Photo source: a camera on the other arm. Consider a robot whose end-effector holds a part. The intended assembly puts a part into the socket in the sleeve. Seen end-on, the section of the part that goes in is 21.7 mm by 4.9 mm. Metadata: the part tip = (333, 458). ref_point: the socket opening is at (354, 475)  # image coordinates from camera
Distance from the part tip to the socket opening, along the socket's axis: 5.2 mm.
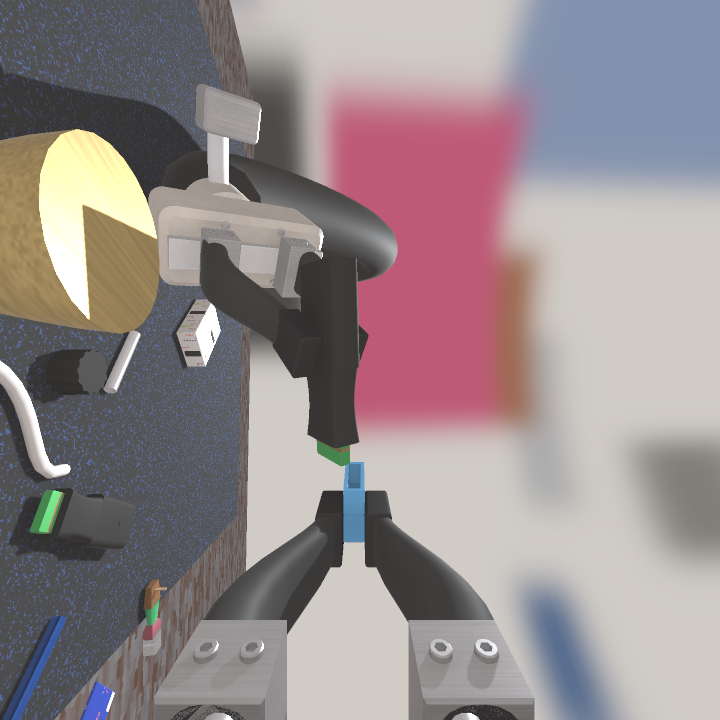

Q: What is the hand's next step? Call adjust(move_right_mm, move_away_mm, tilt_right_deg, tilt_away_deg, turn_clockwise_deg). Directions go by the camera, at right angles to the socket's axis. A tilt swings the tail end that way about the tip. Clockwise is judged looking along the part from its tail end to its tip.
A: adjust(9.6, -6.4, 1, -4, 36)
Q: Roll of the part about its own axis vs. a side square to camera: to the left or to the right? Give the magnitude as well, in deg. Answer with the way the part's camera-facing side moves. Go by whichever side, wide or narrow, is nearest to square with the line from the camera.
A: Right, 31°
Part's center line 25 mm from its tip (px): (331, 404)
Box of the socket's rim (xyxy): [347, 463, 360, 488]
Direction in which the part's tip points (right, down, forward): [0.02, 0.99, 0.10]
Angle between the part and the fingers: 58°
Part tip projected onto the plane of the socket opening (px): (333, 468)
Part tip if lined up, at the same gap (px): (354, 464)
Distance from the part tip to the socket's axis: 0.0115 m
